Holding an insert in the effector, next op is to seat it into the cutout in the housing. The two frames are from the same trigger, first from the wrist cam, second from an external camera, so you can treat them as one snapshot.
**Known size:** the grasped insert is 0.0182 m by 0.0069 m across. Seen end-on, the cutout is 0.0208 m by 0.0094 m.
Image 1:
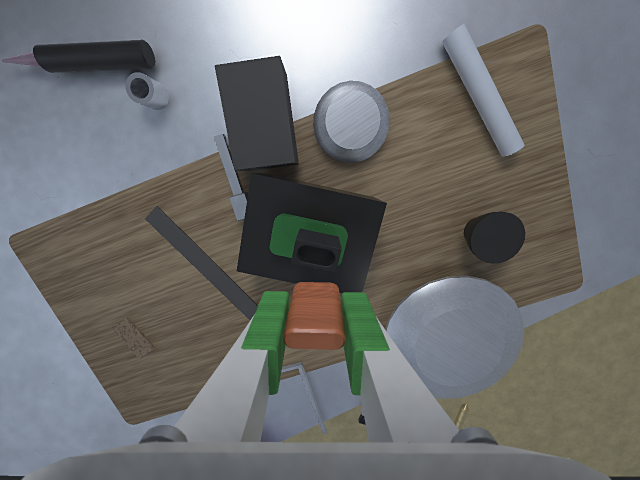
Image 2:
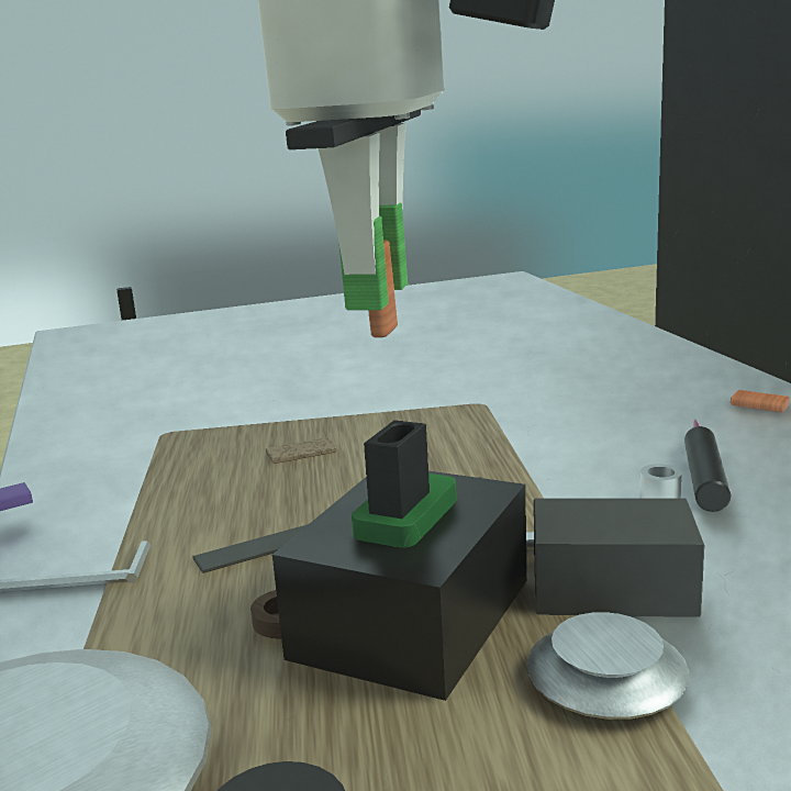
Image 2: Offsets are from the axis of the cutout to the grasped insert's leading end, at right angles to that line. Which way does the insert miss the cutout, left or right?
left

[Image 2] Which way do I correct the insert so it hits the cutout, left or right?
right

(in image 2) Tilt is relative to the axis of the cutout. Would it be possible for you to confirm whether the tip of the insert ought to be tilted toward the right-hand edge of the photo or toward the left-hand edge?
It ought to be tilted toward the left-hand edge.

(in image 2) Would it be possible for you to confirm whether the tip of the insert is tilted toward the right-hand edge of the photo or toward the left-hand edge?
It is tilted toward the right-hand edge.
